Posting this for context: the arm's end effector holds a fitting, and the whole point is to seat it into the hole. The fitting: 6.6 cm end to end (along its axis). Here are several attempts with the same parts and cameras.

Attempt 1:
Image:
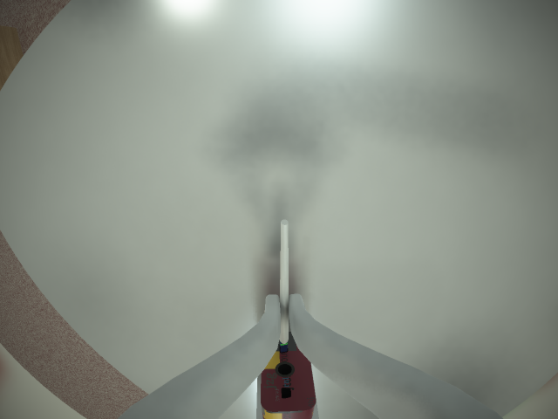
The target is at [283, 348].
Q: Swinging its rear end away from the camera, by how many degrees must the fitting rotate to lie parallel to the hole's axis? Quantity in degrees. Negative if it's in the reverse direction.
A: 0

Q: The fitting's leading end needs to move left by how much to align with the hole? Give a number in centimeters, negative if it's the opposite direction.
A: 0.0

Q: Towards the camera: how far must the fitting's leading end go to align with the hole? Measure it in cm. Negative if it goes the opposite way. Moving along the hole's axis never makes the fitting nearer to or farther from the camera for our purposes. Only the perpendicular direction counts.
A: 0.0

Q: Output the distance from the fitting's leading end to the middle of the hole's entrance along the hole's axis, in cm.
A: 0.0 cm

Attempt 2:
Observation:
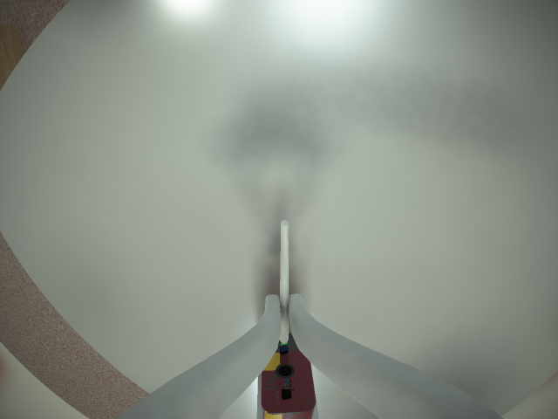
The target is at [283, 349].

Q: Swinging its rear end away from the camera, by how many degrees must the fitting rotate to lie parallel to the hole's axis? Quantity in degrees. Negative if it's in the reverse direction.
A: 0

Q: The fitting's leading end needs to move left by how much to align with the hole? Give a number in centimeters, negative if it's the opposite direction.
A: 0.0

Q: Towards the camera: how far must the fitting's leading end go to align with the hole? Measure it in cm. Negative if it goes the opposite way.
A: 0.0

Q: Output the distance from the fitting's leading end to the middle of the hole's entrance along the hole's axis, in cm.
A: 0.1 cm

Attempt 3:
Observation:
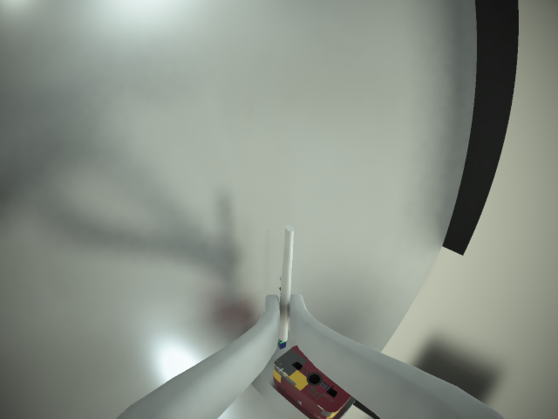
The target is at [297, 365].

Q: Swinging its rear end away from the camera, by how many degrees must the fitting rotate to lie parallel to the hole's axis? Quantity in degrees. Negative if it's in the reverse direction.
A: 0

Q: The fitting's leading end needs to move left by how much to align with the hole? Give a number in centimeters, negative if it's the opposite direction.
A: -1.0

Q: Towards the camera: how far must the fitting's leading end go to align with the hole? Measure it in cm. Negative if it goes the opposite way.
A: -0.2

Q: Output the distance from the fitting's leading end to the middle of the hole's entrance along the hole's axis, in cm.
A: 2.3 cm

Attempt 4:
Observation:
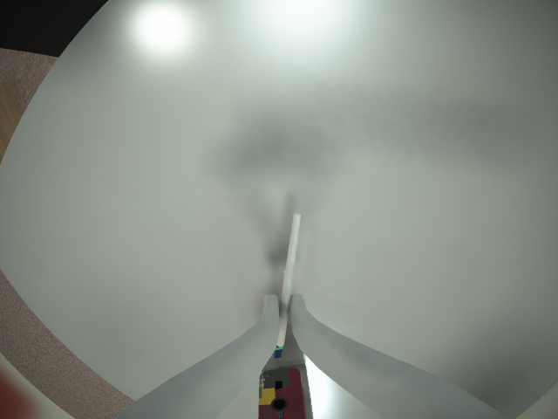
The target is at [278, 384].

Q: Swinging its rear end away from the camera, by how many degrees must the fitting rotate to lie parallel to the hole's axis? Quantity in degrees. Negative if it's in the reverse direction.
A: -5

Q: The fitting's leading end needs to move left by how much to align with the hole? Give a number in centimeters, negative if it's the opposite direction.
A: 0.4

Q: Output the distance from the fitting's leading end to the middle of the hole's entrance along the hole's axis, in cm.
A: 2.7 cm
